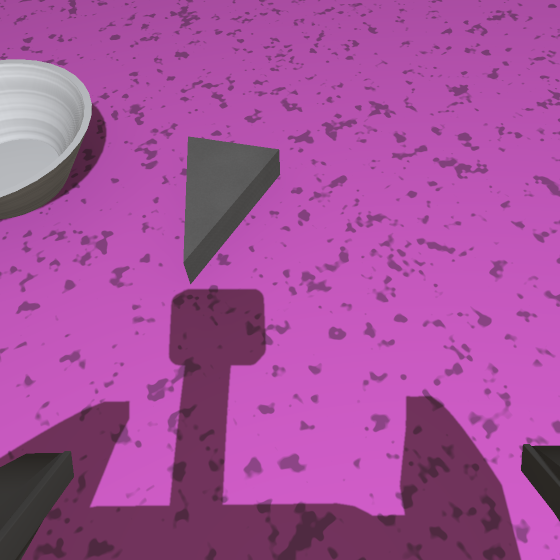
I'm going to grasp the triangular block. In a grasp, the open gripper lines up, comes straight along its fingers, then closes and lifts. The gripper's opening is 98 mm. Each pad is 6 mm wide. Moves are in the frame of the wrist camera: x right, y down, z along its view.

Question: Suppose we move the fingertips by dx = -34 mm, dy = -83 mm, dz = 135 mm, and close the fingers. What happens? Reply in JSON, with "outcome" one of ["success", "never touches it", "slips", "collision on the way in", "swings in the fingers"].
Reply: {"outcome": "success"}
